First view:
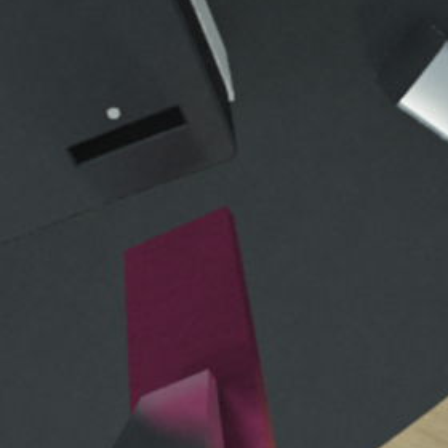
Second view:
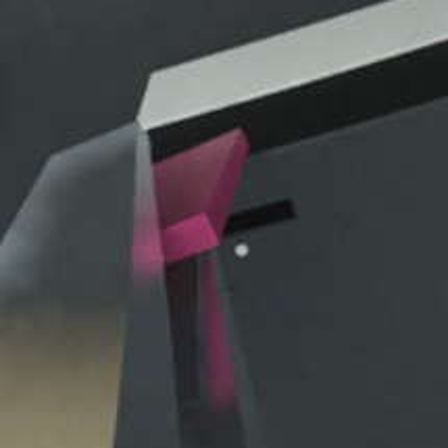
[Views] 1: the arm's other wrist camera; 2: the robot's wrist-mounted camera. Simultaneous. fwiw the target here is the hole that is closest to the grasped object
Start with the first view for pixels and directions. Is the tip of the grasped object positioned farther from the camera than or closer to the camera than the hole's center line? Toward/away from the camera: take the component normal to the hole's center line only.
Farther

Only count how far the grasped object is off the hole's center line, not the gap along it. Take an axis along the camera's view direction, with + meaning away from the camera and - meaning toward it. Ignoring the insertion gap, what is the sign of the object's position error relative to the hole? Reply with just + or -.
+
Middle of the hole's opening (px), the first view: [126, 136]
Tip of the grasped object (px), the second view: [184, 162]
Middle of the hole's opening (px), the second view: [233, 225]
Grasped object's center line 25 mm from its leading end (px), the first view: [190, 351]

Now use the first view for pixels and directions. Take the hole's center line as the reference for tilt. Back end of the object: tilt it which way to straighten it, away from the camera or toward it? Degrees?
Toward the camera, 12.6°
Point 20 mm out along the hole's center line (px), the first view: [115, 194]
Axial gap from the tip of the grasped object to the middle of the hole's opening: 8.2 mm
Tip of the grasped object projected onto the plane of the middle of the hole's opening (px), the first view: [178, 208]
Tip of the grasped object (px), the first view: [177, 233]
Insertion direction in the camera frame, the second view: [0.13, -0.27, 0.95]
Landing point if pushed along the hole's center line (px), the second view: [187, 142]
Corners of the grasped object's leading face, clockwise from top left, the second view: [122, 178], [240, 127], [248, 146], [130, 196]

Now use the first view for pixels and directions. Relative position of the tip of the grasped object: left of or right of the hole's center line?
Right

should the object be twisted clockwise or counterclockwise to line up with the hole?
clockwise
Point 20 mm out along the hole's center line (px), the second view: [232, 287]
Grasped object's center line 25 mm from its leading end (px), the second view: [160, 199]

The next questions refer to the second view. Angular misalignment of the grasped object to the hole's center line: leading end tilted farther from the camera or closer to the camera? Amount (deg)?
Farther, 13.2 degrees
